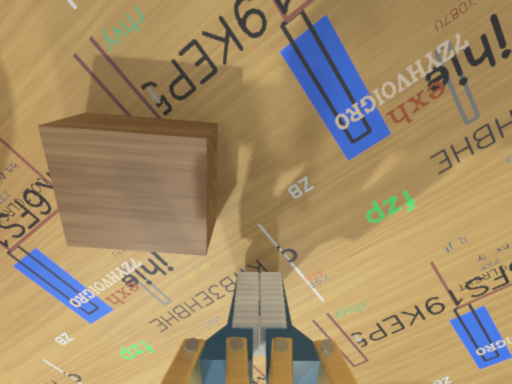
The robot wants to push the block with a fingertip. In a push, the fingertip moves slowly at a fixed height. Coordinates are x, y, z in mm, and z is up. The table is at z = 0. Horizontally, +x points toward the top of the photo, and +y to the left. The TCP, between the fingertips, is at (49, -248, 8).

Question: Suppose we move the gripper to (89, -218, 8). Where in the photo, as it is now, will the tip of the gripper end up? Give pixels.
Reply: (186, 209)

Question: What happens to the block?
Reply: It slides, and turns counterclockwise by about 10° (seen from above).

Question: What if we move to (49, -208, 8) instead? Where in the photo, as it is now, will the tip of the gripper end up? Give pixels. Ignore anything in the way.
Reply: (172, 284)

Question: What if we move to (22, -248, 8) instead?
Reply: (259, 326)

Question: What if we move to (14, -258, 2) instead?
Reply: (276, 328)
